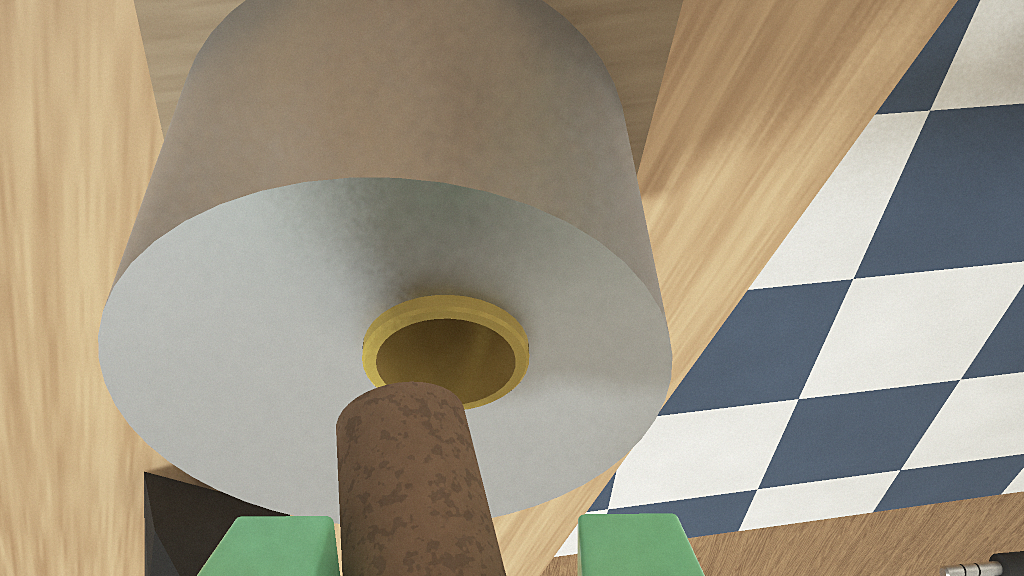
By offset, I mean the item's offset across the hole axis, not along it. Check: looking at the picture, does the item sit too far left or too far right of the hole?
Too far left
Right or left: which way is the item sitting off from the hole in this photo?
left
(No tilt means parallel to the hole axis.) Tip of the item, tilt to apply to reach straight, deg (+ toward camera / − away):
2°
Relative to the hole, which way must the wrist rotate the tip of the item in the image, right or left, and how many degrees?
Right, 9 degrees
